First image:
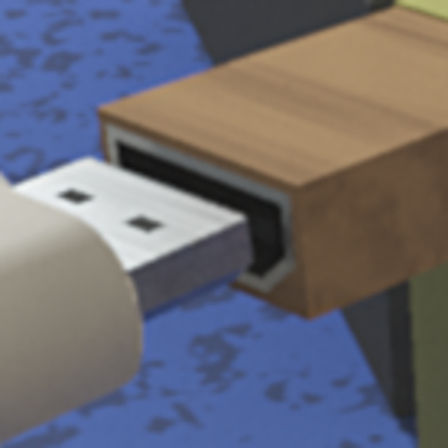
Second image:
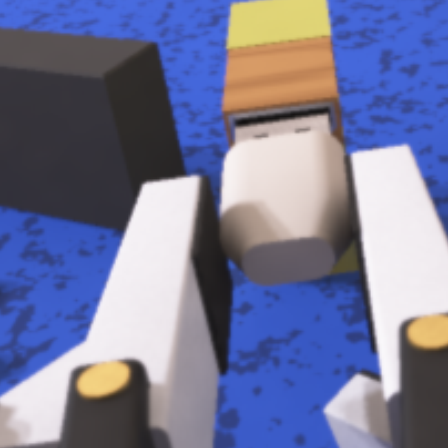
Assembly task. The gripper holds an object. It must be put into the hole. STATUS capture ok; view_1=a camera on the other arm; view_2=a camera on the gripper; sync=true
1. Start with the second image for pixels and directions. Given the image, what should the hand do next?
It's lined up and straight, so push it straight in.
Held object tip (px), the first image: [174, 222]
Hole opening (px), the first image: [200, 212]
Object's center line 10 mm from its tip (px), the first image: [33, 283]
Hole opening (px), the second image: [283, 127]
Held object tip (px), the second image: [283, 133]
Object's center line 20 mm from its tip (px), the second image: [286, 205]
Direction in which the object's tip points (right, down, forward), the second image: [-0.07, -0.50, 0.86]
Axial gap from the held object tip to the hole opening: 2.0 mm
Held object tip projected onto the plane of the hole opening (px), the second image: [283, 127]
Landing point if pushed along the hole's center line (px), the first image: [200, 212]
